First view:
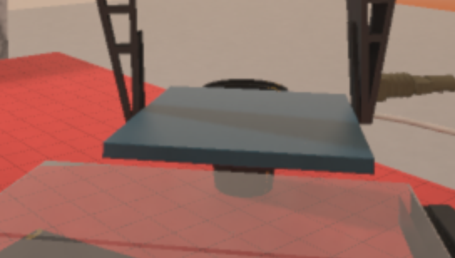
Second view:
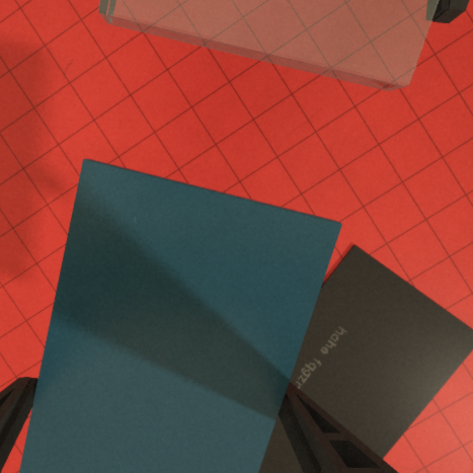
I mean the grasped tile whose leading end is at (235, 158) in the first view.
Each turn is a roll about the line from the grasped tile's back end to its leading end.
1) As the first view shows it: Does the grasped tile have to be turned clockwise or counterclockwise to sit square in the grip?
Counterclockwise
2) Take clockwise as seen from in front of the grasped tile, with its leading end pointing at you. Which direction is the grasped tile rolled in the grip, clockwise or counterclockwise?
Clockwise
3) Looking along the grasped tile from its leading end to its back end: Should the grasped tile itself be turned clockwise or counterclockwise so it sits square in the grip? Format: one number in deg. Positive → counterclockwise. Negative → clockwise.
4
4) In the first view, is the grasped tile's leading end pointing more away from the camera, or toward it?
Toward
